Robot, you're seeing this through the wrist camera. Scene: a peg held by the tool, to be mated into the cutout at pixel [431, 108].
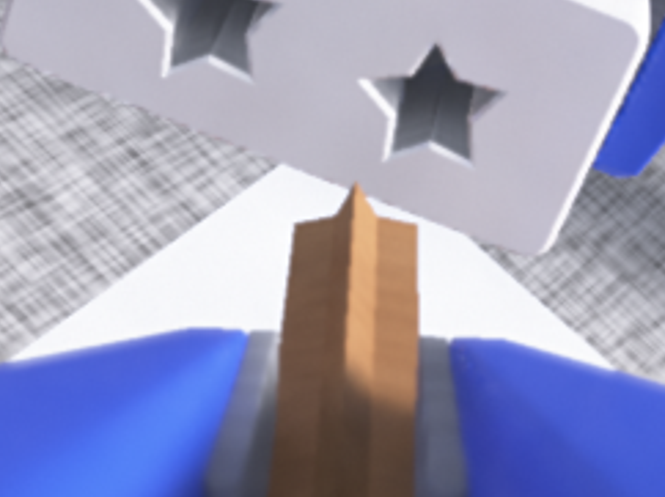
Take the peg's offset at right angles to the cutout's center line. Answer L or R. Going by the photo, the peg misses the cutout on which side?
L

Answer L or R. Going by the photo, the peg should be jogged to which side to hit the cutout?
R

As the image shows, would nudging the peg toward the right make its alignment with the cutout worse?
No

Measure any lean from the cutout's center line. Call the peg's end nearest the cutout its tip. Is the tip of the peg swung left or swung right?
It's swung left.

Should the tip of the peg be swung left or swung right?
It should be swung right.

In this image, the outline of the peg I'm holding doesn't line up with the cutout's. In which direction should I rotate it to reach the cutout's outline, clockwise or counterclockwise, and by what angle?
Clockwise, 2°.

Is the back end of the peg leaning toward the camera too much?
Yes

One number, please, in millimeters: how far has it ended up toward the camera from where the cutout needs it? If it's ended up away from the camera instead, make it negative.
-10 mm

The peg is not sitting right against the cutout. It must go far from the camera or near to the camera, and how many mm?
Near to the camera, by 10 mm.

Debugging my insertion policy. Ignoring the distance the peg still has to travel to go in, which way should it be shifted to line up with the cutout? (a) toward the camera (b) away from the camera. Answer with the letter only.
a
